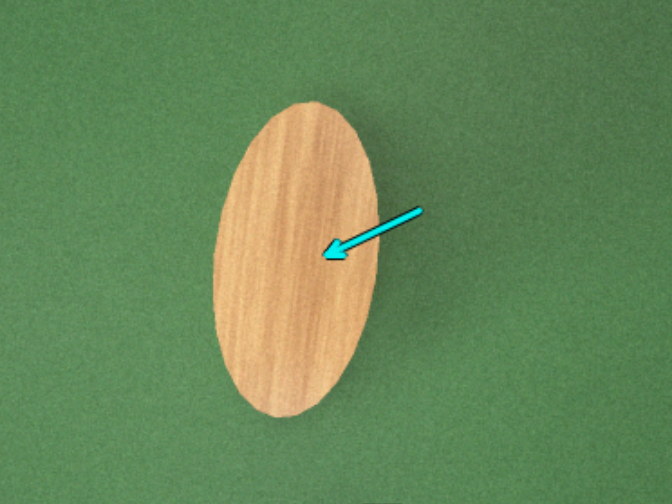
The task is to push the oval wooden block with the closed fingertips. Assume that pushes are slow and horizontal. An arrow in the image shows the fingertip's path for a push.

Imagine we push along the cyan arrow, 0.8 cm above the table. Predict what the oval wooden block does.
It slides along with almost no turn.
